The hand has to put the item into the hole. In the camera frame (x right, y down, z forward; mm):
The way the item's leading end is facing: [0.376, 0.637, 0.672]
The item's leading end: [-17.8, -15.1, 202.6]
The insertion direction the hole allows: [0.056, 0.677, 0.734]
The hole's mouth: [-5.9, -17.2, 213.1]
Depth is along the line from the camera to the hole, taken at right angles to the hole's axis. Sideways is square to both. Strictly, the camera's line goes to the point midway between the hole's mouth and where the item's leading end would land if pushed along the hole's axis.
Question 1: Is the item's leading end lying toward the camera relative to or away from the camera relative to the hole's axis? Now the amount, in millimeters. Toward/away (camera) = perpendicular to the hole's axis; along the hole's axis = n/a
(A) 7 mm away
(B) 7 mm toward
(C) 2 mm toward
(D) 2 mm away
B
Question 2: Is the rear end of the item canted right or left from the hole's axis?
Left
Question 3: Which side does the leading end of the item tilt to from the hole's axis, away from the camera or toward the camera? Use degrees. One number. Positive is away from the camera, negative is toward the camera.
-3
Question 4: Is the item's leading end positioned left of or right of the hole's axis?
Left
